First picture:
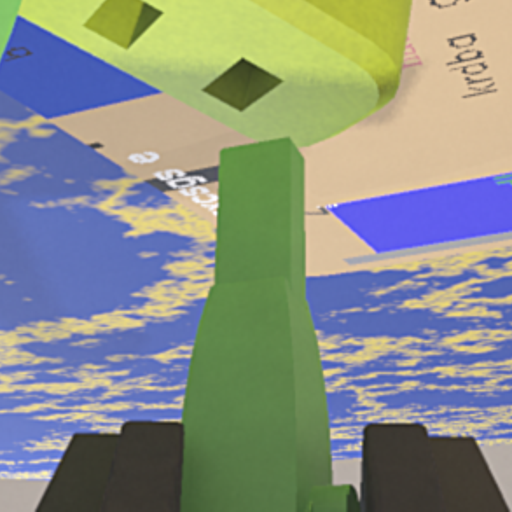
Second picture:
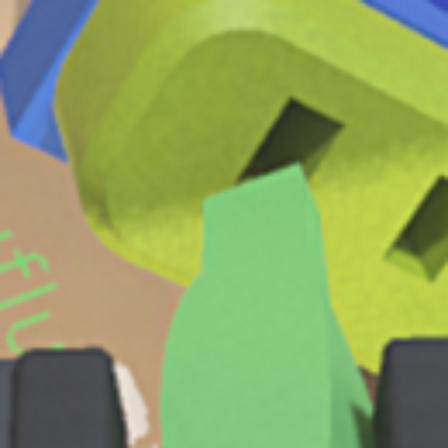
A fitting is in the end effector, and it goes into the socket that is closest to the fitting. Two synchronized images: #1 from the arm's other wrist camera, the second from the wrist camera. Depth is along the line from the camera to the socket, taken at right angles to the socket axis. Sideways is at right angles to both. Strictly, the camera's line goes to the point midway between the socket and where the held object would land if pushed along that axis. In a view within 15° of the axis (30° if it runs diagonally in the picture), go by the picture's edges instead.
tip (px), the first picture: (262, 151)
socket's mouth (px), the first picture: (241, 85)
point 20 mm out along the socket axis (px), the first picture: (191, 270)
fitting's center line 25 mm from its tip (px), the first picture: (257, 428)
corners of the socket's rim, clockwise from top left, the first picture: (201, 90), (242, 57), (284, 81), (241, 112)
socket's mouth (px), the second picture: (288, 156)
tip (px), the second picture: (261, 204)
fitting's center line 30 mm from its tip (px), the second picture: (274, 434)
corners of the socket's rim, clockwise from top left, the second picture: (290, 96), (345, 124), (287, 214), (231, 187)
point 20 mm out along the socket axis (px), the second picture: (360, 289)
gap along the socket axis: 7.0 mm
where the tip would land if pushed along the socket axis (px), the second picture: (240, 161)
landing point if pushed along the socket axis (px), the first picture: (277, 91)
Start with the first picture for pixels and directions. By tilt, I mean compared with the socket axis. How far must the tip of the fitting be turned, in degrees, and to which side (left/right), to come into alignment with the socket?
11 degrees, right
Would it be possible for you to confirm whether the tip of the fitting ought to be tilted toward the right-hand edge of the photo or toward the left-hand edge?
It ought to be tilted toward the right-hand edge.
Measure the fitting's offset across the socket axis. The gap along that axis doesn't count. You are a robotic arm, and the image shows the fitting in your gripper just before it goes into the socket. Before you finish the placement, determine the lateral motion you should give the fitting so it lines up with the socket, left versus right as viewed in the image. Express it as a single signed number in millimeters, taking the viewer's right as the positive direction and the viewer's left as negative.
-3.5 mm
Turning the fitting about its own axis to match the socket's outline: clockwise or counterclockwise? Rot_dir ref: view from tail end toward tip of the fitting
counterclockwise
